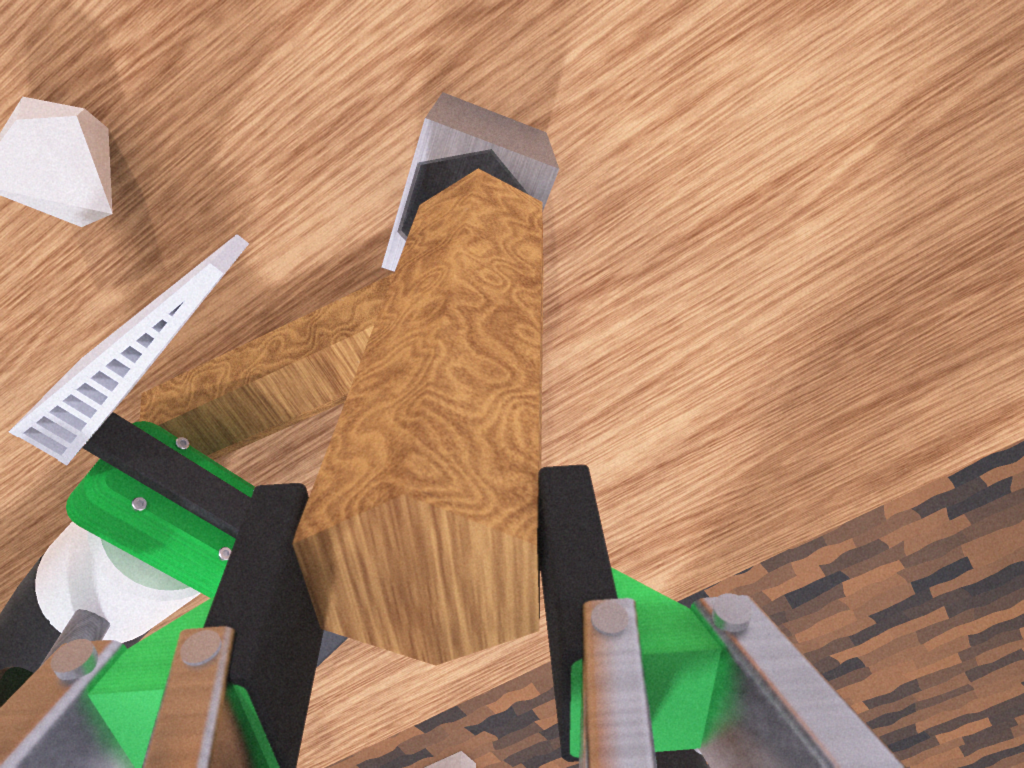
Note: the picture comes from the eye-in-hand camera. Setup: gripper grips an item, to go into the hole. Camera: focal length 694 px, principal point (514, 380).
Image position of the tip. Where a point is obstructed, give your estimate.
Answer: (483, 236)

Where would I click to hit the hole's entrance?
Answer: (467, 219)

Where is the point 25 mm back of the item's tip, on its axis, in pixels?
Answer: (476, 276)

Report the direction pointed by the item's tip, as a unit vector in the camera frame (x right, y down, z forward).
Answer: [0.04, -0.59, 0.80]

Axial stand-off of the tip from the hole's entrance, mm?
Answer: 6.5 mm

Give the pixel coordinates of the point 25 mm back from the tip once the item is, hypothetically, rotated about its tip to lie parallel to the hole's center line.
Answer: (480, 263)

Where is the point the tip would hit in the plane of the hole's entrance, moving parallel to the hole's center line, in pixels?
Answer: (483, 230)

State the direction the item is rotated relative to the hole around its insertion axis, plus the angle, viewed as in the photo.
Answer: counterclockwise, 22°

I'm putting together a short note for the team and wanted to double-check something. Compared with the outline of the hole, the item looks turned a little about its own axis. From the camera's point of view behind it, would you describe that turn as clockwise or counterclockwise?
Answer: Counterclockwise

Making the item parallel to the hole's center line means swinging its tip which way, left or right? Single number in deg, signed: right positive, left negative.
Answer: -2

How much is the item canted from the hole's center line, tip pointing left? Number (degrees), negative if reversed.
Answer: -2

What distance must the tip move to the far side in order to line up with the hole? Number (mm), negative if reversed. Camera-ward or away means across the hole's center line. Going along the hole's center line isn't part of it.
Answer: -2.6

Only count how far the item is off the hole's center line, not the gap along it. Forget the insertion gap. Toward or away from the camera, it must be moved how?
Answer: Toward the camera

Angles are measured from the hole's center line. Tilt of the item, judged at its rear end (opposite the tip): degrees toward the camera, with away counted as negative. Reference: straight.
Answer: -8°

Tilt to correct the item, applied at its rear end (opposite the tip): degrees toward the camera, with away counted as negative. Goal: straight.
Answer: 8°

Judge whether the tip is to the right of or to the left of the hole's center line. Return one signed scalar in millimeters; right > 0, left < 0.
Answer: +5.2

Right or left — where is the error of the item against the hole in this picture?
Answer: Right
